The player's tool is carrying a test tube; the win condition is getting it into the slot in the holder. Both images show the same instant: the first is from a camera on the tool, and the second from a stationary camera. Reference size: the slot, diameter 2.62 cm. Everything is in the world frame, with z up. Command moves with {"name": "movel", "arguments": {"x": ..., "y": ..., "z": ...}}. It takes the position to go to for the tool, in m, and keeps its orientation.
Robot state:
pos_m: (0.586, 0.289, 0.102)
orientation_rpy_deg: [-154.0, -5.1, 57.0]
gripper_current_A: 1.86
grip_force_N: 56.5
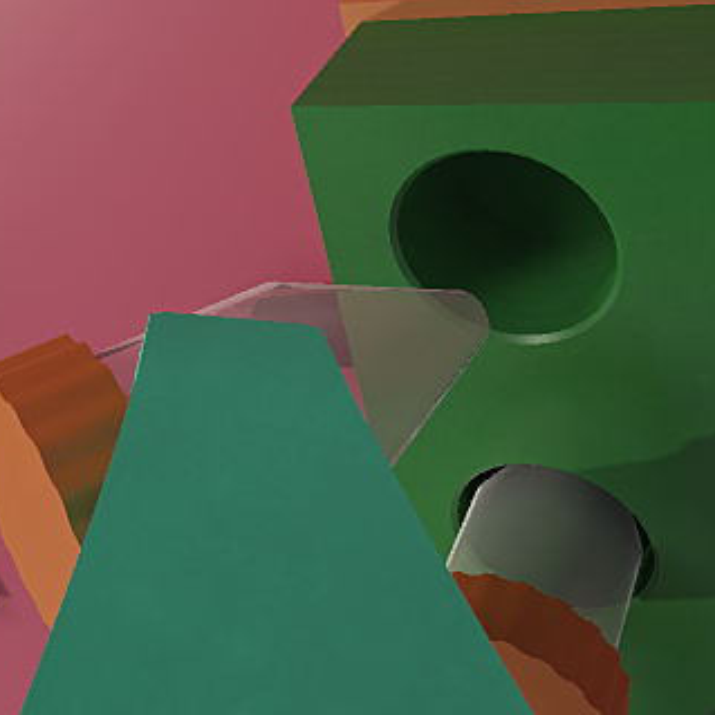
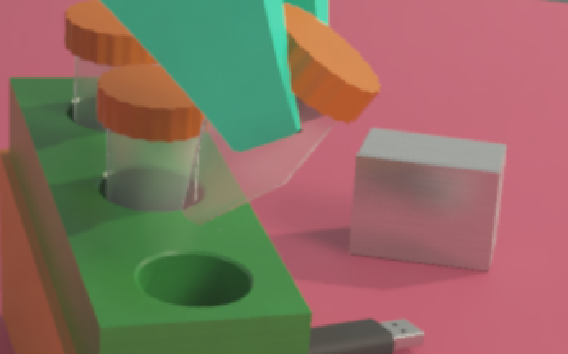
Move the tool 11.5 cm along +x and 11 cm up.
{"name": "movel", "arguments": {"x": 0.701, "y": 0.289, "z": 0.212}}
